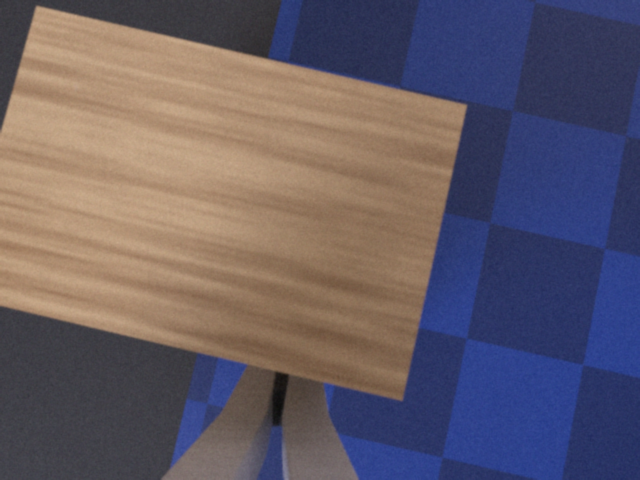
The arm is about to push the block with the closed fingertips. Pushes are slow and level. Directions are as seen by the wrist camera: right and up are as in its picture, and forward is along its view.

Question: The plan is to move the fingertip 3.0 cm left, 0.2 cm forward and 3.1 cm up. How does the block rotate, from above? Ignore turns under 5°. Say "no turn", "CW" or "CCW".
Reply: CW

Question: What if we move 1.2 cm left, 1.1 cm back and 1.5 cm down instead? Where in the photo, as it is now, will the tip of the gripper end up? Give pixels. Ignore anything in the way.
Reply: [239, 446]

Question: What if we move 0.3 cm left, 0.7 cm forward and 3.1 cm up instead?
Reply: [278, 281]

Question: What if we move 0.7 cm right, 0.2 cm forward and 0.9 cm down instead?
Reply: [304, 407]

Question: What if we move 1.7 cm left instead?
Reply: [230, 382]
